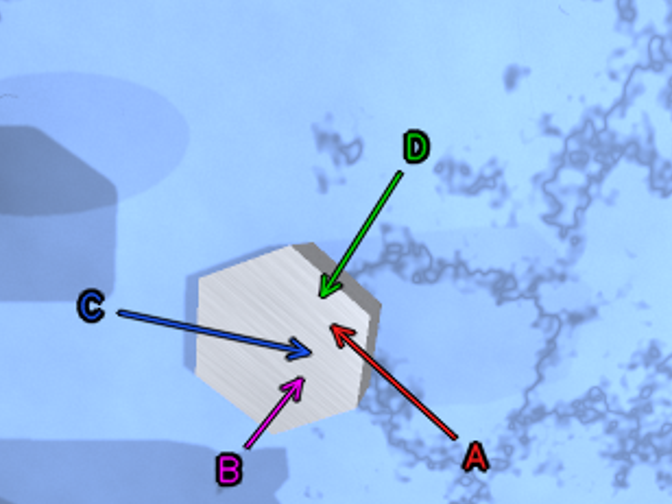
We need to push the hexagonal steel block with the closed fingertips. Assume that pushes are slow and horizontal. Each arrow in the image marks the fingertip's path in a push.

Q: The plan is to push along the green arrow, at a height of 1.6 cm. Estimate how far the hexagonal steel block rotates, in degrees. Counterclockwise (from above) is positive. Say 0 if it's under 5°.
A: 0
